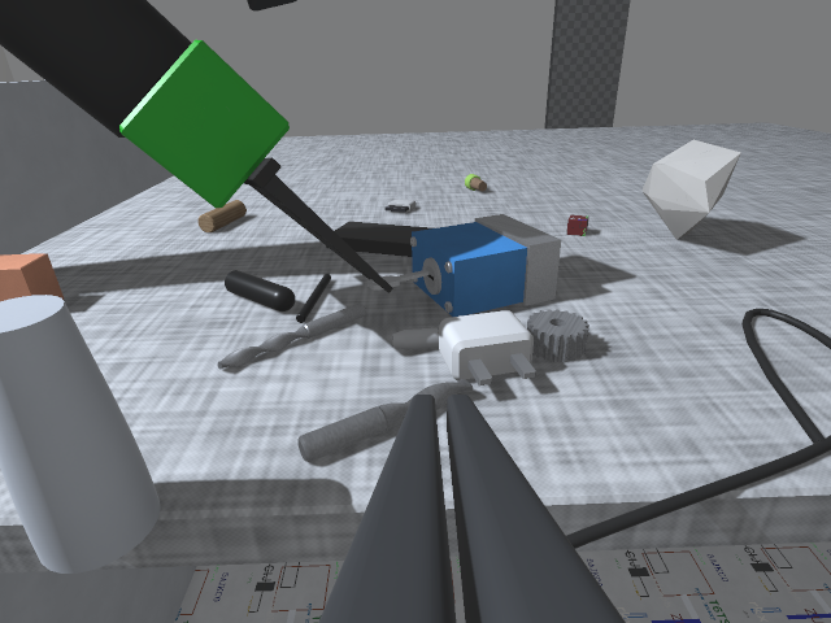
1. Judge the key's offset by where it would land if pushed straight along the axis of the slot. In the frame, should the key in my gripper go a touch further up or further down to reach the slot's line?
down
